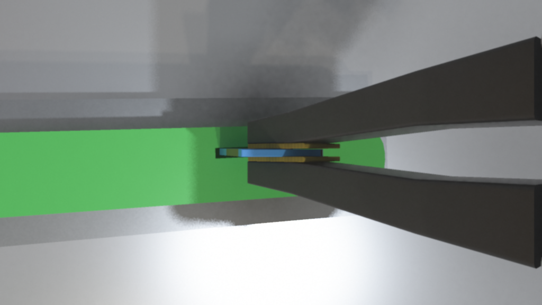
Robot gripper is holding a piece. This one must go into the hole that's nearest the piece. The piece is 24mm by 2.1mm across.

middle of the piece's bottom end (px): (254, 151)
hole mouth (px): (252, 151)
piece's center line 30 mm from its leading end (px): (281, 152)
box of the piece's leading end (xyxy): [219, 148, 287, 154]
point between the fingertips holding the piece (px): (266, 152)
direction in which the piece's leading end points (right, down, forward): [-0.29, -0.01, 0.96]

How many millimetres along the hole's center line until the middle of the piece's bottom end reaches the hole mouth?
Can't tell exactly when looking along the axis: roughly 0 to 11 mm. A look from the side would help.
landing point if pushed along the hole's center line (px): (254, 151)
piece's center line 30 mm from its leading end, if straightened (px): (281, 151)

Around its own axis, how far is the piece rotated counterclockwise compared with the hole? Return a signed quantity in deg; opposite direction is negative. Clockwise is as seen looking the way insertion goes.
-2

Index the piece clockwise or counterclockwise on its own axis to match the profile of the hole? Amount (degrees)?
counterclockwise, 2°

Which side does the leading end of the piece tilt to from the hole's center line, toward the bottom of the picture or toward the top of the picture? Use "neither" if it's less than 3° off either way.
neither

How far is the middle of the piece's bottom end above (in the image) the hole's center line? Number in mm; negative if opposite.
0

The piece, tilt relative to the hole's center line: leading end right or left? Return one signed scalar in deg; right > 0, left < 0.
0
